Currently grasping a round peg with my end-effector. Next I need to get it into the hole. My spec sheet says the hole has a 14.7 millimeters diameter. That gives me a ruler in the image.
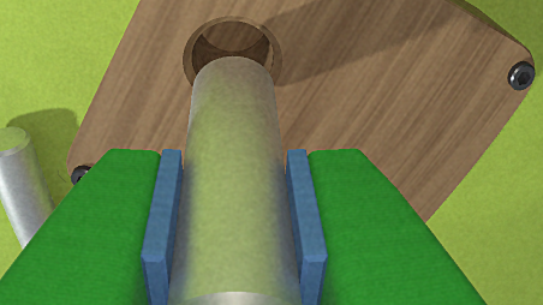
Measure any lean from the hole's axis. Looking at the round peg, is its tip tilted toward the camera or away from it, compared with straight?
toward

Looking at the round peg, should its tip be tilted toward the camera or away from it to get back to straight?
away

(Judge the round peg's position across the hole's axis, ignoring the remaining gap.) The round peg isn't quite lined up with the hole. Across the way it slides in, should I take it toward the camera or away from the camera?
toward
